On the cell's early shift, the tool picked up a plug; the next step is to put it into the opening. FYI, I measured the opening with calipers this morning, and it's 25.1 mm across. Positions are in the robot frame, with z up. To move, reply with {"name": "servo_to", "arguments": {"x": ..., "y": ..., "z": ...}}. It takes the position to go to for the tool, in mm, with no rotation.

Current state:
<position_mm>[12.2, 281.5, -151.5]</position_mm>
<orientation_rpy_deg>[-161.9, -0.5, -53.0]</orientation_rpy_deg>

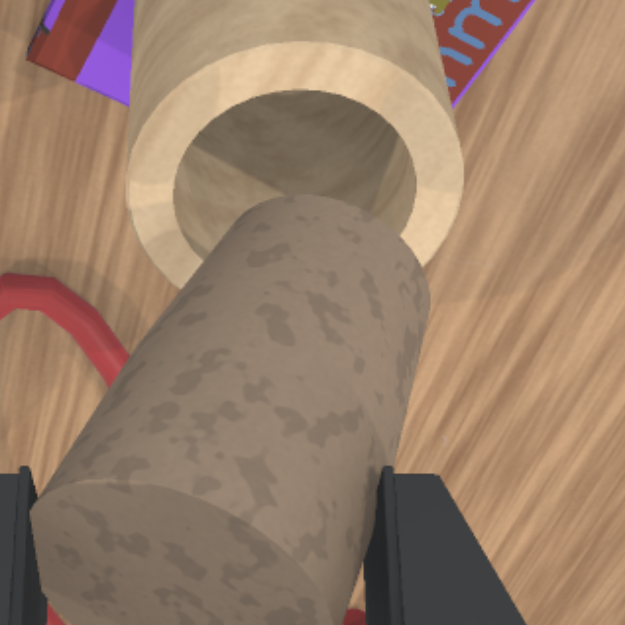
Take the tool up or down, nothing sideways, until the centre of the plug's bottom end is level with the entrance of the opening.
{"name": "servo_to", "arguments": {"x": 12.2, "y": 281.5, "z": -168.2}}
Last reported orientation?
[-161.9, -0.5, -53.0]
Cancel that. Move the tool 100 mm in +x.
{"name": "servo_to", "arguments": {"x": 112.2, "y": 281.5, "z": -151.5}}
